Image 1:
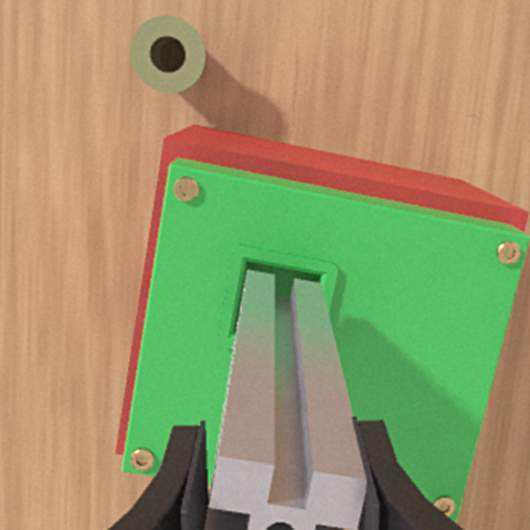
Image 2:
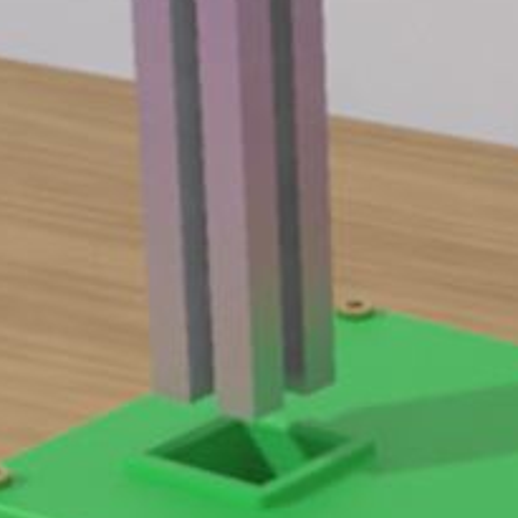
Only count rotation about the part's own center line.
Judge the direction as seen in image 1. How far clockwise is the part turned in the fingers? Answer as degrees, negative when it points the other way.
12
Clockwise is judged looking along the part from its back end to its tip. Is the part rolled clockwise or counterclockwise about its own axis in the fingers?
Clockwise
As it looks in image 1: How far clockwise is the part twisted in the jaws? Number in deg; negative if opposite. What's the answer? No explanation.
12
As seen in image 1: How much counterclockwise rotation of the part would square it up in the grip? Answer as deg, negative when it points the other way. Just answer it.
12
